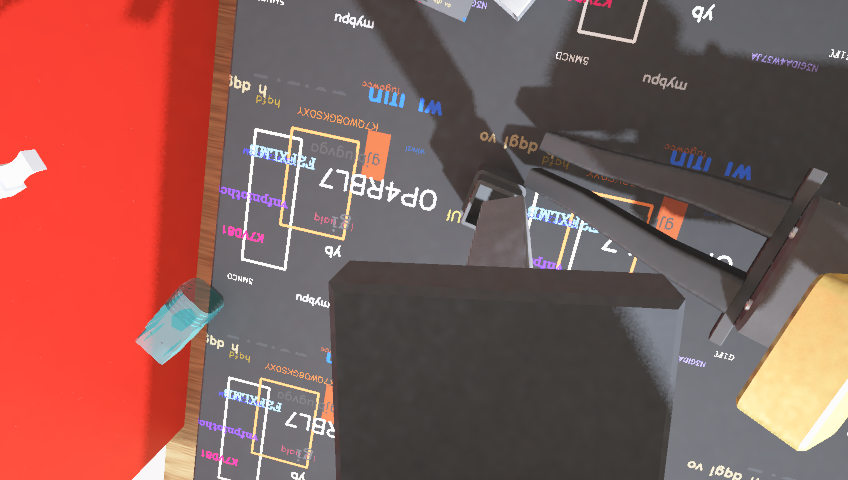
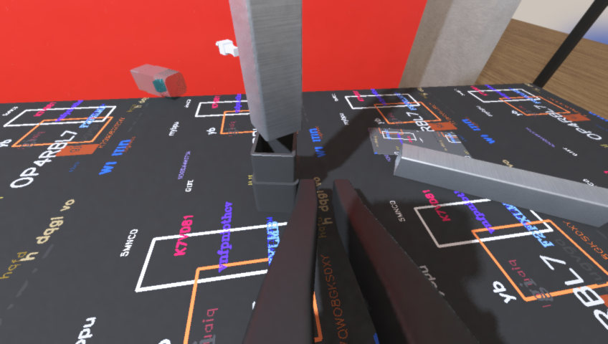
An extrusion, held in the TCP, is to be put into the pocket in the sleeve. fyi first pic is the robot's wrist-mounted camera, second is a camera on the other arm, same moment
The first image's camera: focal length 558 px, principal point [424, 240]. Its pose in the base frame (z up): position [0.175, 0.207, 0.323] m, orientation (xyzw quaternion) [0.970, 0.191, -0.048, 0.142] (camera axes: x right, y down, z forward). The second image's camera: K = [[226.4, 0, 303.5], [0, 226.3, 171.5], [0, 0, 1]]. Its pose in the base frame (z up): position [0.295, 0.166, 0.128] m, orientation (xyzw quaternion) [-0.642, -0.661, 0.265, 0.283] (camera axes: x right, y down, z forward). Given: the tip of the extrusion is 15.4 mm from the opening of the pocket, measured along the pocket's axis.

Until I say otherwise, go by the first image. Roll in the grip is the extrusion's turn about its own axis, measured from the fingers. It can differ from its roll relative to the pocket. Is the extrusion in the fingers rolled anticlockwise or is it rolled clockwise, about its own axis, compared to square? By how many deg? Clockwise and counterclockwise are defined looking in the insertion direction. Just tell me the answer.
Anticlockwise, 11°
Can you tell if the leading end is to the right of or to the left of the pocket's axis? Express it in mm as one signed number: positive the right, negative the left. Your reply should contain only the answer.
+7
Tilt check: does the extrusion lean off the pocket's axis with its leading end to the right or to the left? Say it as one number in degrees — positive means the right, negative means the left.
0
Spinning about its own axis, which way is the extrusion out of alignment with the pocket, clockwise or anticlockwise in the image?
It's out anticlockwise.
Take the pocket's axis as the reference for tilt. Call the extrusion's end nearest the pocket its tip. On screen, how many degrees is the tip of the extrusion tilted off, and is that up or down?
2°, up
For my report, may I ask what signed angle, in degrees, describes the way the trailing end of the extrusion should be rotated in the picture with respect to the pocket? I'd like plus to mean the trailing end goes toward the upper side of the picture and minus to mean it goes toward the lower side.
+2°
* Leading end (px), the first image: [505, 218]
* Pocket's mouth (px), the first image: [491, 210]
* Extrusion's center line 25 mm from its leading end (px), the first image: [504, 233]
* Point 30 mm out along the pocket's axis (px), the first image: [489, 224]
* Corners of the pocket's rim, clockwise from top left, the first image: [480, 184], [518, 200], [502, 237], [464, 221]
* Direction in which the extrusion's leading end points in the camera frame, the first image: [0.16, -0.28, 0.95]
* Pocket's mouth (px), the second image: [275, 141]
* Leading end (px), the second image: [276, 125]
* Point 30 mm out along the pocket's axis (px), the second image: [271, 91]
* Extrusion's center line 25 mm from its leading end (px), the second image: [271, 75]
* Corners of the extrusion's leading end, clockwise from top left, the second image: [250, 121], [284, 111], [303, 129], [266, 141]
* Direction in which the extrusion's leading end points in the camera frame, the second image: [0.00, 0.71, 0.70]
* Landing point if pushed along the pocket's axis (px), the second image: [277, 149]
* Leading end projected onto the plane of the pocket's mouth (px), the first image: [506, 212]
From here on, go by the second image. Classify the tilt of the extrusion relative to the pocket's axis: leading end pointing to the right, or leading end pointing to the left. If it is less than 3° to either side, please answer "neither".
neither
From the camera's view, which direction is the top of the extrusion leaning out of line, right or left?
Left
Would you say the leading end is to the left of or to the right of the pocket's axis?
Right
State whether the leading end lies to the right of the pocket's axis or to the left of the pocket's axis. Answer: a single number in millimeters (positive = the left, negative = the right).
-1
